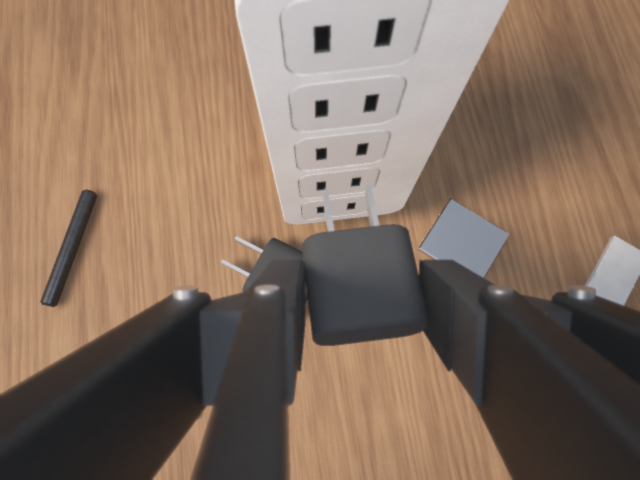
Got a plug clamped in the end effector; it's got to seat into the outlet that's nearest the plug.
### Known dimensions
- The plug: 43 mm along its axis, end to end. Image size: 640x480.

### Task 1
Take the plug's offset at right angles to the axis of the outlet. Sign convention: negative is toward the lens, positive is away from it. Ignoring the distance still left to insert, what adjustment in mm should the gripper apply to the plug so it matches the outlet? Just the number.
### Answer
1.3
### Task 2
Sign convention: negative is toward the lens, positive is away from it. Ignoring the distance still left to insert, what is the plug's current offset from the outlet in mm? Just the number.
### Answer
-1.3
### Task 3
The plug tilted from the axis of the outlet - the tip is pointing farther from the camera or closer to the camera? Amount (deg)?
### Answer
10° farther
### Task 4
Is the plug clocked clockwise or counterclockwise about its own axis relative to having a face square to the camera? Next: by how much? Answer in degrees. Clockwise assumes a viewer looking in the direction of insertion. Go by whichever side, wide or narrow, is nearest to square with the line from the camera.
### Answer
7° clockwise
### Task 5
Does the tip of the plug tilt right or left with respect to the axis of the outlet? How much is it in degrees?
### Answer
1° left
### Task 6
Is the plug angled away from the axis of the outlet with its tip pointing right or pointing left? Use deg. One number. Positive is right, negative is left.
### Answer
-1
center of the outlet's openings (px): (341, 151)
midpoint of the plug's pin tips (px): (346, 192)
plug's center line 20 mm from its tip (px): (356, 252)
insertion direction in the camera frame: [-0.12, -0.96, 0.26]
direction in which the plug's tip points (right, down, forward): [-0.12, -0.89, 0.43]
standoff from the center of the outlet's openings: 13.8 mm
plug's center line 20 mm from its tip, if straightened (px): (356, 256)
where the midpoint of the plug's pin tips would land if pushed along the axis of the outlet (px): (340, 150)
